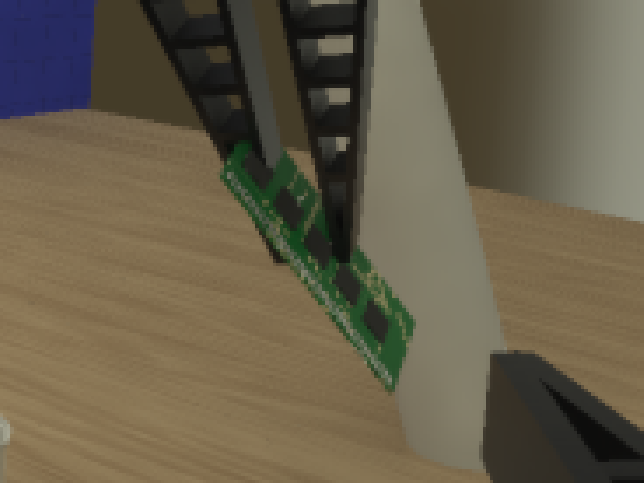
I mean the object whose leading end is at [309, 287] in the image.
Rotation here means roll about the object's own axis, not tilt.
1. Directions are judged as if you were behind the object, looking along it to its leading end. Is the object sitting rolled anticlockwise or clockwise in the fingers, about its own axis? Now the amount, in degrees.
clockwise, 26 degrees
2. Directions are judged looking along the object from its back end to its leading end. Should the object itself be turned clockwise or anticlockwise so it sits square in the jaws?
anticlockwise
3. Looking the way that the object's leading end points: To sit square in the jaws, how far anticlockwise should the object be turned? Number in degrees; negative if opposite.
26
